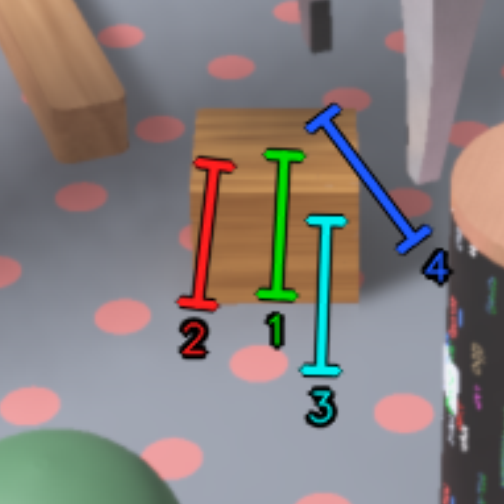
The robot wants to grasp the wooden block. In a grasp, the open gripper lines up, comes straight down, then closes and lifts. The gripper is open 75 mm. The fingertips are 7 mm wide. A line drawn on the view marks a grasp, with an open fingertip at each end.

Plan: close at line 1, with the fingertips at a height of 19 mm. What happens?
It's held firmly, and lifts cleanly.
